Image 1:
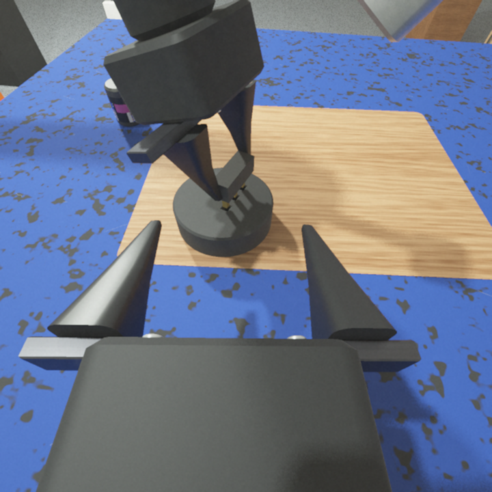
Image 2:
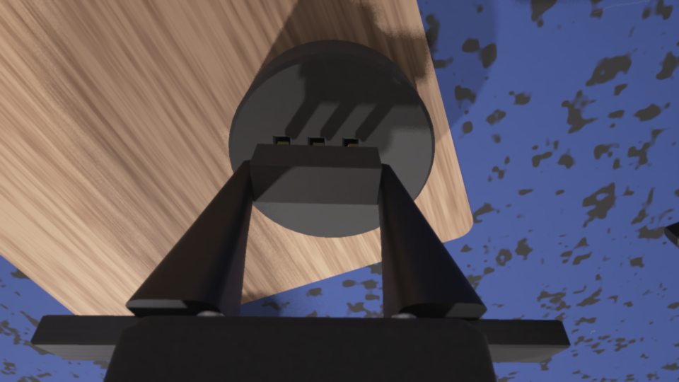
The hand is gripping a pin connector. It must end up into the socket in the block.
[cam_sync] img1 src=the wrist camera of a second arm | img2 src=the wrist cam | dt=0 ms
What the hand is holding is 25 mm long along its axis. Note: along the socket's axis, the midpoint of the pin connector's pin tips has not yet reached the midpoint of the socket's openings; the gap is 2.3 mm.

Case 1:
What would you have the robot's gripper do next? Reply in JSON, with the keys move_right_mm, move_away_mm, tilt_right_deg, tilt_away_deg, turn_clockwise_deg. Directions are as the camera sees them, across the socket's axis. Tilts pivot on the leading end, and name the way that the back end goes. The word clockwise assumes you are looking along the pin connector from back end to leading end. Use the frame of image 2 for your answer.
{"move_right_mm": -0.5, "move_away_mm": 0.3, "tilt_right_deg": 0, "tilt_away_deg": 0, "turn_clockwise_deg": 0}

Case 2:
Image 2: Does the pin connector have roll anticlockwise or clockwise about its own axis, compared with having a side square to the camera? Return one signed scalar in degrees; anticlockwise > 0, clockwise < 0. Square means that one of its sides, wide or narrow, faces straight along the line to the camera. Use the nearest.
2
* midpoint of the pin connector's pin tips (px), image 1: (234, 195)
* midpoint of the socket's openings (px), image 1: (234, 196)
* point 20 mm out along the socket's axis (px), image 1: (233, 175)
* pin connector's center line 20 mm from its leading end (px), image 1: (233, 173)
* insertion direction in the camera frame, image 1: [-0.02, 0.58, 0.81]
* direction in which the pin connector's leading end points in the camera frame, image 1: [-0.02, 0.58, 0.81]
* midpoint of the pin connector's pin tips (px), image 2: (318, 147)
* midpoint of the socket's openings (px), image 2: (317, 145)
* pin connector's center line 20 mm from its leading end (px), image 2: (316, 177)
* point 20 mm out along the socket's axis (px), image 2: (315, 174)
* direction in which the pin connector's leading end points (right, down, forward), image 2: [-0.02, -0.54, 0.84]
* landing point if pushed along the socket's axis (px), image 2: (318, 144)
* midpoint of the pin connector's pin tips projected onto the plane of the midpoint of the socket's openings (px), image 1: (234, 197)

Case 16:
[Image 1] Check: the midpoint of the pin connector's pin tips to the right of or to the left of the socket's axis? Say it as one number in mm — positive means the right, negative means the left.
-0.1
